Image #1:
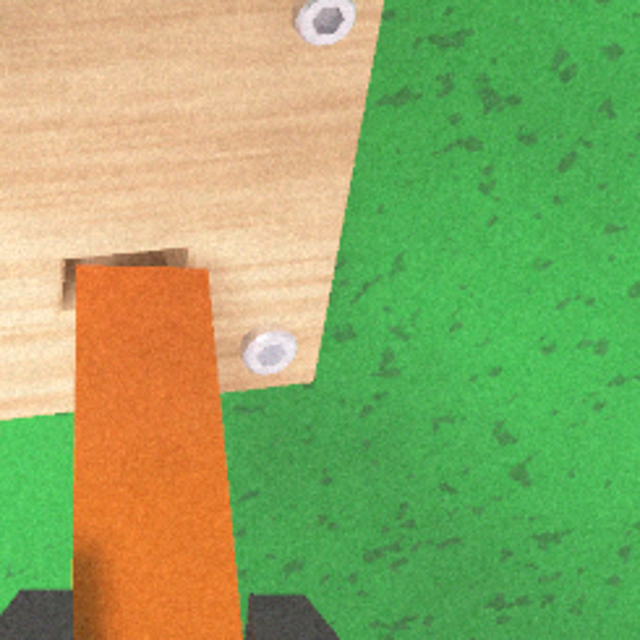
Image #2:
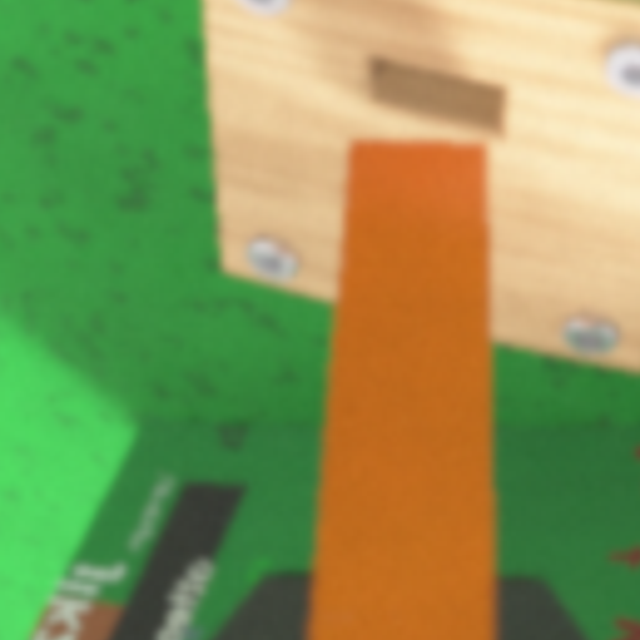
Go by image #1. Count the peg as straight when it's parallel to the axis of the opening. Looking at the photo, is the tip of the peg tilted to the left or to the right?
To the right.

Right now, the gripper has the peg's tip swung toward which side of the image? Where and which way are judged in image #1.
Right

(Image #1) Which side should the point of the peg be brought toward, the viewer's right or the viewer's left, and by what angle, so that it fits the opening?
The viewer's left, 14°

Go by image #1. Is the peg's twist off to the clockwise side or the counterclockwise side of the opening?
counterclockwise

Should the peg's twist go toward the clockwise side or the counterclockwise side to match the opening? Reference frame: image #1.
clockwise

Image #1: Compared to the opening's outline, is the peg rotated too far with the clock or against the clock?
against

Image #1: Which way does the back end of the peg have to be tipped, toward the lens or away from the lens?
Away from the lens

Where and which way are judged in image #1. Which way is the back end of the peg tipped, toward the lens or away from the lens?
Toward the lens

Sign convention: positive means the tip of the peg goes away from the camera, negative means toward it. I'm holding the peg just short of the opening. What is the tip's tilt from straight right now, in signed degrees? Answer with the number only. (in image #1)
5

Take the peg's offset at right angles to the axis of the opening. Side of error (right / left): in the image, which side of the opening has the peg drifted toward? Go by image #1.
Right

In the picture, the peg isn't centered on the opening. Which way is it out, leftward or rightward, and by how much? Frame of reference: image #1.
Rightward, 1 mm

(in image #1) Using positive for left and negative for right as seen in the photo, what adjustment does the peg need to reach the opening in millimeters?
+1 mm

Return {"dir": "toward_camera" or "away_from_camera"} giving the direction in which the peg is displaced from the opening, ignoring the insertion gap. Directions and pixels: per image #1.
{"dir": "toward_camera"}

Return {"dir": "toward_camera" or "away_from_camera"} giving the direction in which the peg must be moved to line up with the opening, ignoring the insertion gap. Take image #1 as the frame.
{"dir": "away_from_camera"}
